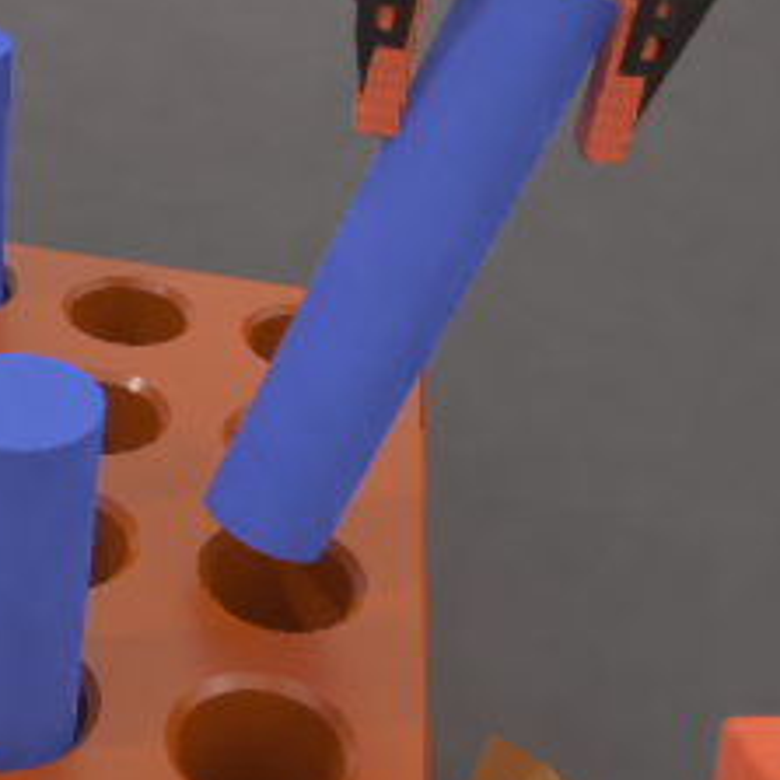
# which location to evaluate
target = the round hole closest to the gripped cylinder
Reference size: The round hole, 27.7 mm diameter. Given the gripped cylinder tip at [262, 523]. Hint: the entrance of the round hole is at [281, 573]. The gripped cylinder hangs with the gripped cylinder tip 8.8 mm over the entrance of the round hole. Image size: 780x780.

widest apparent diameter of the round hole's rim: 150 px
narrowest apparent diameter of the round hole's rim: 96 px
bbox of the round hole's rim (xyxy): [207, 525, 356, 624]
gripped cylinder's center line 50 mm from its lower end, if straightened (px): [305, 285]
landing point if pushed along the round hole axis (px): [255, 560]
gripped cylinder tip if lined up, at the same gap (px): [289, 536]
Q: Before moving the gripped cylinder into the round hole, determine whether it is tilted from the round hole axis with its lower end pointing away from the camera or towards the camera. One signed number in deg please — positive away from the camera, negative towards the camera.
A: -15
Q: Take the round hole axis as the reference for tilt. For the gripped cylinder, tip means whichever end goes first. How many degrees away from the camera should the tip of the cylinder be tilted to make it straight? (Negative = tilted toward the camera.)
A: 15°
